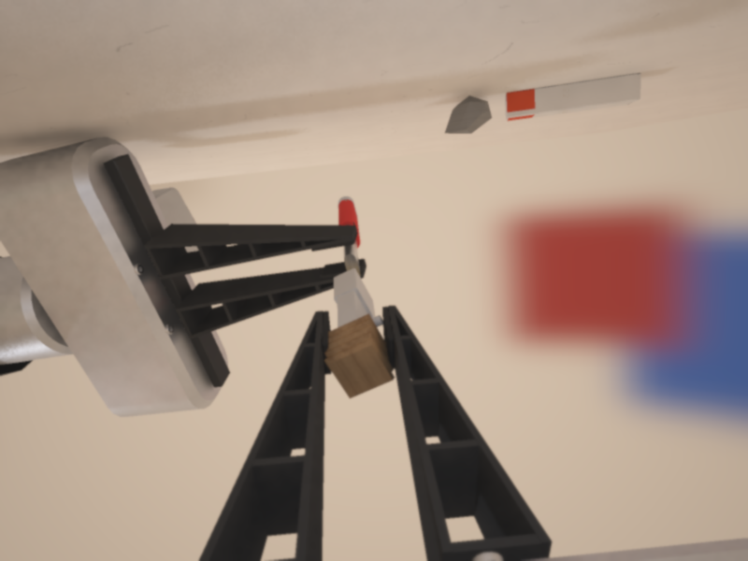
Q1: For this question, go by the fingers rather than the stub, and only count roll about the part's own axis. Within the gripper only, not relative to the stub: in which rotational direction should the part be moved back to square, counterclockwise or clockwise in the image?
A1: Clockwise

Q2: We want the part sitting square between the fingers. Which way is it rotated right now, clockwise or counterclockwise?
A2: Right now it's rotated counterclockwise, by 23°.

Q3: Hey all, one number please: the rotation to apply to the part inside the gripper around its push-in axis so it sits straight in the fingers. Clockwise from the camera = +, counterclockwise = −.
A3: 23°

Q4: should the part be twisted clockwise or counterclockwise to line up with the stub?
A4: clockwise

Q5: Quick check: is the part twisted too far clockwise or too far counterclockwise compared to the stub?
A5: counterclockwise
